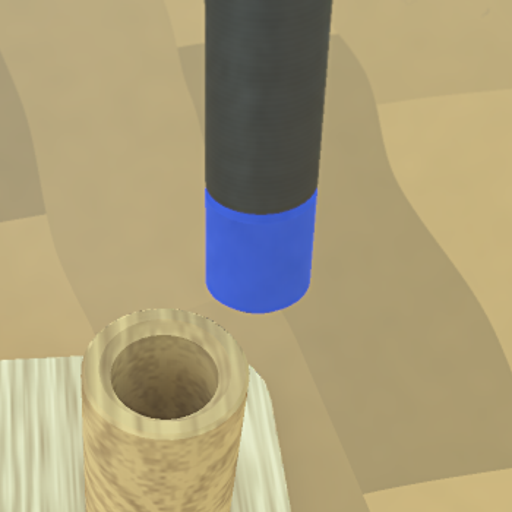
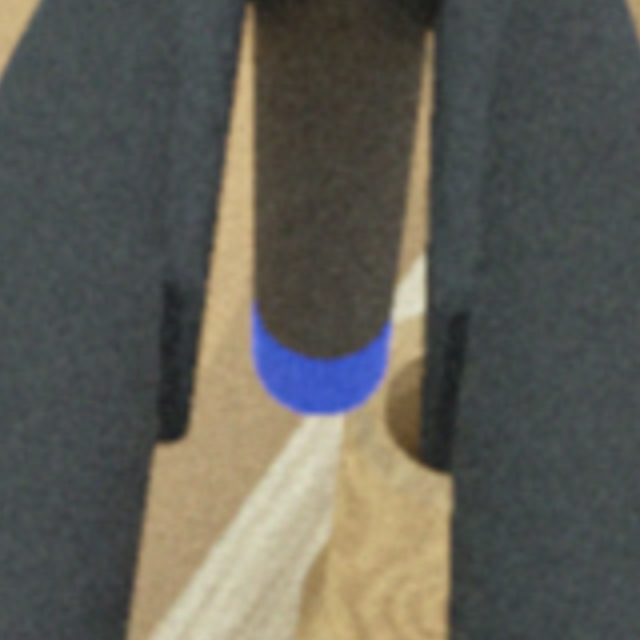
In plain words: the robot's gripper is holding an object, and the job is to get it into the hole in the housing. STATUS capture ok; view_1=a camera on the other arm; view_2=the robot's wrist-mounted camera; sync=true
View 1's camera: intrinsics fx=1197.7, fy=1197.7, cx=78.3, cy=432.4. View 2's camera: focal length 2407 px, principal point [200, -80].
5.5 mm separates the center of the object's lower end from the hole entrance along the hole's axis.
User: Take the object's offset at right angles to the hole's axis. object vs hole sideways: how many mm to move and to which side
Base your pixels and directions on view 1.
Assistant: 7.8 mm, left
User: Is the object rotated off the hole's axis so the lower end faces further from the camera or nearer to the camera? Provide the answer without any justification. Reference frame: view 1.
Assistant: Nearer
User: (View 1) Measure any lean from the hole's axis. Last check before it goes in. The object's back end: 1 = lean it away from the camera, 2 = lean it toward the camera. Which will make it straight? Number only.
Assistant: 2
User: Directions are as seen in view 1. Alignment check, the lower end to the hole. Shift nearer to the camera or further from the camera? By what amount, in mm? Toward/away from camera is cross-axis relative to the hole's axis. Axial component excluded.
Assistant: Nearer, 6.3 mm
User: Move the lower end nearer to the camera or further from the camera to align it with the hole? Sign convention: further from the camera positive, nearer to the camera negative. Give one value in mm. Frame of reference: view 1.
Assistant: -6.3
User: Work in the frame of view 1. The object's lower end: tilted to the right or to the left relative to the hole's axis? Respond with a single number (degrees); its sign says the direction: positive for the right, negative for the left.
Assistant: +4
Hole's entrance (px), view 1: [164, 368]
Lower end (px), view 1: [257, 286]
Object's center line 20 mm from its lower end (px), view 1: [264, 97]
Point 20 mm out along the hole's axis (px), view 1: [173, 213]
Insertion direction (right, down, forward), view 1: [0.02, 0.59, 0.81]
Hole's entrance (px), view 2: [455, 405]
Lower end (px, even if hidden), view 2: [320, 356]
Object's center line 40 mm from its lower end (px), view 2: [335, 105]
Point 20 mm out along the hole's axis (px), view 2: [481, 266]
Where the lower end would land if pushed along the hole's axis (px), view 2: [316, 392]
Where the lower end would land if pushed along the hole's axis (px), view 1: [251, 325]
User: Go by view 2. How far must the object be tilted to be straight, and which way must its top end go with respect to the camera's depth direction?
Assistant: 7 degrees, top end away from the camera
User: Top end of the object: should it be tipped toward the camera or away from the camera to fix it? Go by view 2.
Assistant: away
